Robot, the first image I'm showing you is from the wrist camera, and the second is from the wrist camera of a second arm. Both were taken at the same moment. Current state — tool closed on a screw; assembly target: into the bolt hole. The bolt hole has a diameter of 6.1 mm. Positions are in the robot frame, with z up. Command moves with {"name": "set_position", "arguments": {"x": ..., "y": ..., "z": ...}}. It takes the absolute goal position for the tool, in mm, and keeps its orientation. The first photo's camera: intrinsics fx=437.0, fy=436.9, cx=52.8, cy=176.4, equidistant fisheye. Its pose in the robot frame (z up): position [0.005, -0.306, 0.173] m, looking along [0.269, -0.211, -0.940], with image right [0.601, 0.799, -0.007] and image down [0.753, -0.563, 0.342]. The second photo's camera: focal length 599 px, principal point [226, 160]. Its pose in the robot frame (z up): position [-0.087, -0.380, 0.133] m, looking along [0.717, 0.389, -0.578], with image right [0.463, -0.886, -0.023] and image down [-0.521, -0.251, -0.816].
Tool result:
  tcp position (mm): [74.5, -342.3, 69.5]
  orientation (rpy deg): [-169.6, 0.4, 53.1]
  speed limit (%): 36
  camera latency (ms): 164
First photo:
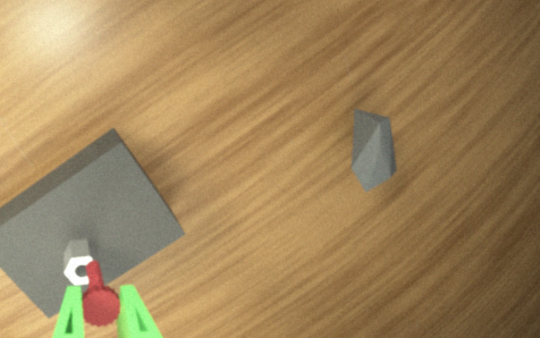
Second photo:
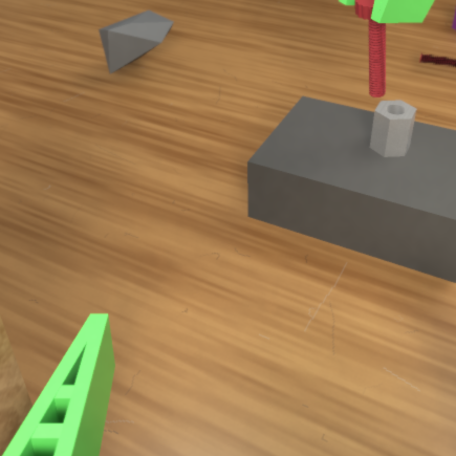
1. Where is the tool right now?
[74.5, -342.3, 69.5]
